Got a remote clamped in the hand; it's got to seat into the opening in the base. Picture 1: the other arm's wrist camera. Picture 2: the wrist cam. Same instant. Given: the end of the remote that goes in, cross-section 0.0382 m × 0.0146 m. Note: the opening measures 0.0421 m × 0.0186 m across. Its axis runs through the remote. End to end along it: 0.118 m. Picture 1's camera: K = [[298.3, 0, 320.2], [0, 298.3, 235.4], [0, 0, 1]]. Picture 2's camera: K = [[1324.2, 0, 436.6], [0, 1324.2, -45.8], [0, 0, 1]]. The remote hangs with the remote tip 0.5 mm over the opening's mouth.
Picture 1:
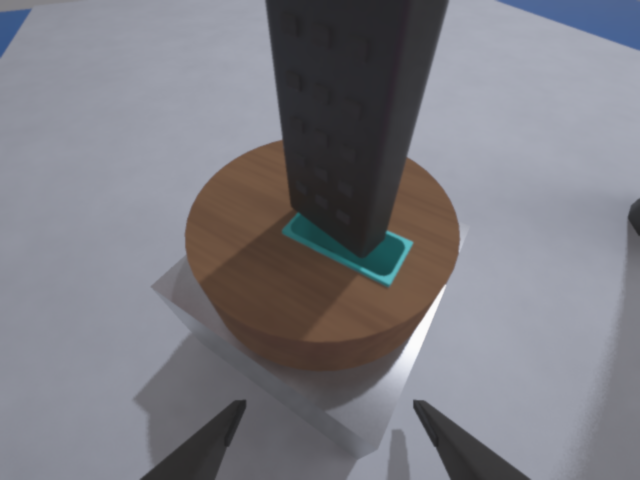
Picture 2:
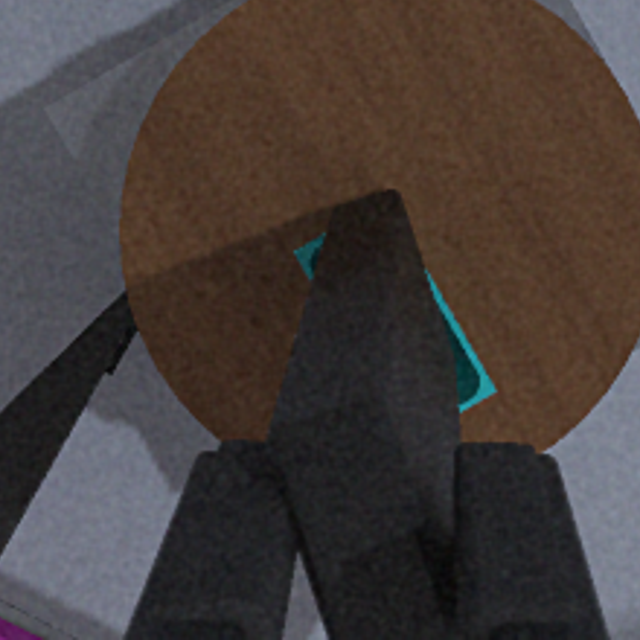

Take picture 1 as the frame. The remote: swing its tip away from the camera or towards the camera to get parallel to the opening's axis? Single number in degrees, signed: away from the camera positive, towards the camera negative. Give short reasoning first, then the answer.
If it were straight, the remote would be seen about 42° from end-on
It's seen about 40° from end-on
Its rear end leans 42 - 40 = 2° towards the camera, so its tip points away from the camera
Answer: -2
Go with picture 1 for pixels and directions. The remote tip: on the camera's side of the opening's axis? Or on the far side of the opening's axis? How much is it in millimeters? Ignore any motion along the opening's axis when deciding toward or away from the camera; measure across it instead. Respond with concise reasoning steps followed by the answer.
Picture 1: tip at [335, 222], opening at [346, 236]
Picture 2: tip at [393, 286], opening at [395, 322]
Let g be the gap along the axis, d the offset away from picture 1's camera, and s the offset to the right in picture 1
s ≈ -4.4 mm
In picture 1 it looks 4.8 mm out along the axis: 0.63 g + 0.77 d + 0.02 s = 4.8
In picture 2 it looks -7.0 mm out along the axis: 0.27 g - 0.81 d + 0.51 s = -7.0
Solving: g = 0.4 mm, d = 6.0 mm
Answer: 6.0 mm to the far side
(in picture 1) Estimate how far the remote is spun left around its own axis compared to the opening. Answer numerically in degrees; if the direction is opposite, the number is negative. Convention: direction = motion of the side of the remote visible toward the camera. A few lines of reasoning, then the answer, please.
Across its tip, its midline runs from [304, 200] to [371, 248]
Matched to the opening, that would run from [298, 205] to [376, 241]
So it's rolled about 12° left
Answer: +12
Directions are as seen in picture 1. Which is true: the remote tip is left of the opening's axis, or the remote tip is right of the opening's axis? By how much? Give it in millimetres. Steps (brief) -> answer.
Tip at [335, 222], opening at [346, 236]
Gap along the axis ≈ 0.5 mm
Pushed straight in, it lands at [335, 223]
Its miss has a component of 11.7 px left
Scale that way ≈ 2.63 px/mm
Offset = 11.7 / 2.63 = 4.4 mm
Answer: 4.4 mm left
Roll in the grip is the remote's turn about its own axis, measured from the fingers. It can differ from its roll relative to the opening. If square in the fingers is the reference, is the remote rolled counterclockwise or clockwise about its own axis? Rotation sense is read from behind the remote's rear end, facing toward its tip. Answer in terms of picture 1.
Counterclockwise
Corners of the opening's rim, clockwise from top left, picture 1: [312, 200], [408, 243], [387, 280], [286, 229]
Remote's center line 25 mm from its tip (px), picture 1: [338, 172]
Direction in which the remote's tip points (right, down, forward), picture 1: [0.01, 0.61, 0.79]
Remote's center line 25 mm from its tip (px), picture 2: [390, 324]
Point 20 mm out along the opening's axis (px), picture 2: [394, 353]
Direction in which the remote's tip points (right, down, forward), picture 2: [-0.01, -0.03, 1.00]
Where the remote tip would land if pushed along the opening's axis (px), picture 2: [393, 285]
